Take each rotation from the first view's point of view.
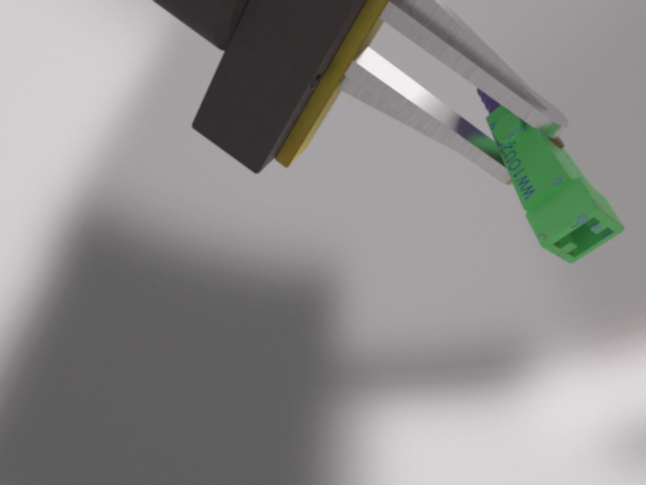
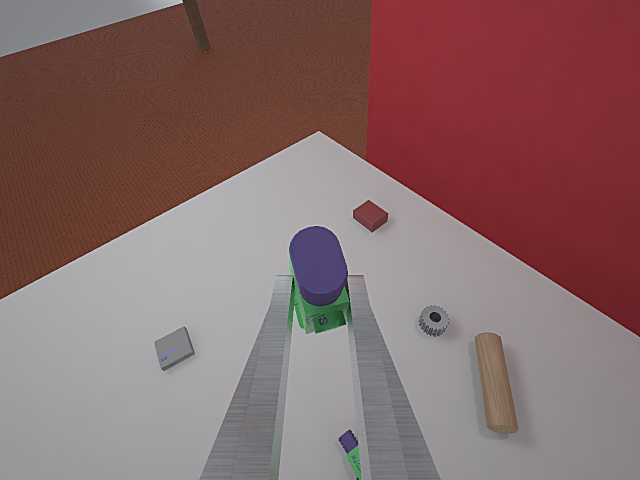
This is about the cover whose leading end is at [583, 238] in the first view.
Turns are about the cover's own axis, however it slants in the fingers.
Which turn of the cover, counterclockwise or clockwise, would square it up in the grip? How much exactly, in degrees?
16.1° counterclockwise
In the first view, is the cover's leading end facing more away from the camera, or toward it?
Toward
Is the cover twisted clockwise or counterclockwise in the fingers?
Clockwise
